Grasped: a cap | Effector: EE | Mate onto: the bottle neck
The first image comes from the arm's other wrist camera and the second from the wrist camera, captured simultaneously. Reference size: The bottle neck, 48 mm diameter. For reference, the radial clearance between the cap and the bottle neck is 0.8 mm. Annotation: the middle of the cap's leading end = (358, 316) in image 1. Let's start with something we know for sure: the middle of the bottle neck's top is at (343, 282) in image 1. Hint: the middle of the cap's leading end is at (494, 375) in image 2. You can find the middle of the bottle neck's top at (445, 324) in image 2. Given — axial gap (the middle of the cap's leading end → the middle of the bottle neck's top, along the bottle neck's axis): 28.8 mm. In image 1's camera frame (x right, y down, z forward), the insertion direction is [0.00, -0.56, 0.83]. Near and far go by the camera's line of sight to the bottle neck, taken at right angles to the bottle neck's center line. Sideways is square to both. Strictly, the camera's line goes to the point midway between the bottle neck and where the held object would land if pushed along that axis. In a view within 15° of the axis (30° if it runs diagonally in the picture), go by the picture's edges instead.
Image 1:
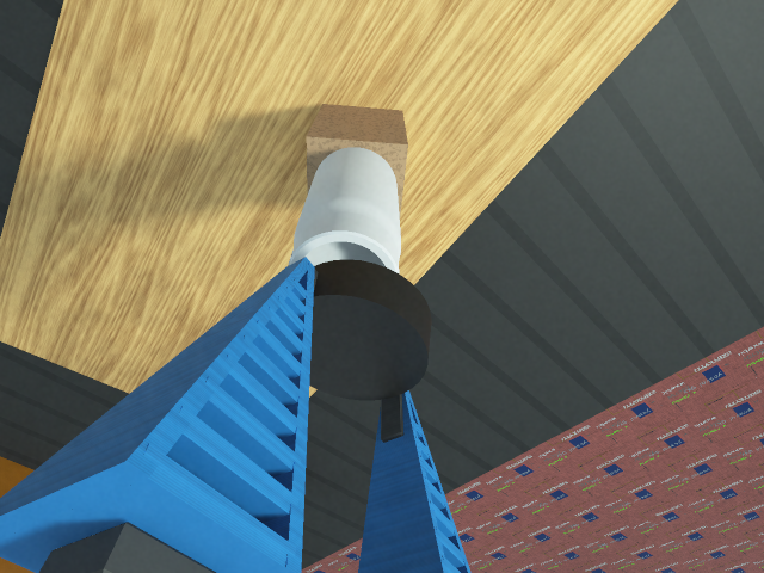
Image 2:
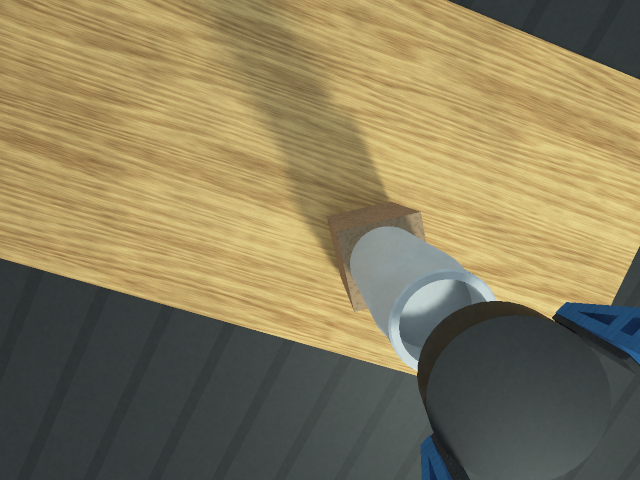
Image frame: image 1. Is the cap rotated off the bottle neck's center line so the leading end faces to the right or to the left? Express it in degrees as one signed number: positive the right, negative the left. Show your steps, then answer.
Leading end at (358, 316)
10 mm back along its center line: (353, 337)
If it were straight, that would be at (357, 334)
The difference has a component of 3.8 px to the left
At about 2.88 px/mm, that's 3.8 / 2.88 = 1.3 mm
Its rear end leans asin(1.3 / 10) = 7° that way, so its leading end points to the right
=> 7
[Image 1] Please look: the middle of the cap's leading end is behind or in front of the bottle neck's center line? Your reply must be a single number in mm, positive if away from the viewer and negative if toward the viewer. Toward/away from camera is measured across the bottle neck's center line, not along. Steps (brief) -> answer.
Image 1: leading end at (358, 316), bottle neck at (343, 282)
Image 2: leading end at (494, 375), bottle neck at (445, 324)
Let g be the gap along the axis, d the offset away from image 1's camera, and s the offset to the right in image 1
s ≈ 7.5 mm
In image 1 it looks 11.7 mm out along the axis: 0.56 g + 0.83 d - 0.03 s = 11.7
In image 2 it looks 23.0 mm out along the axis: 0.53 g - 0.46 d + 0.71 s = 23.0
Solving: g = 28.9 mm, d = -5.1 mm
=> -5.1
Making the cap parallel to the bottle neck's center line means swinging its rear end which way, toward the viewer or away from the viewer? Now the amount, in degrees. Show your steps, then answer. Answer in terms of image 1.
If it were straight, the cap would be seen about 38° from end-on
It's seen about 47° from end-on
Its rear end leans 47 - 38 = 9° away from the viewer, so its leading end points toward the viewer
=> toward, 9°
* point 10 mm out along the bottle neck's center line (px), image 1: (341, 296)
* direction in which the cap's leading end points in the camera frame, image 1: [0.15, -0.65, 0.74]
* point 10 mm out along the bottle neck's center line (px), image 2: (455, 334)
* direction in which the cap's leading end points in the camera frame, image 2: [0.10, -0.08, 0.99]
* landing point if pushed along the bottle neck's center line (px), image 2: (459, 338)
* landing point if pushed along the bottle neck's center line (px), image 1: (361, 274)
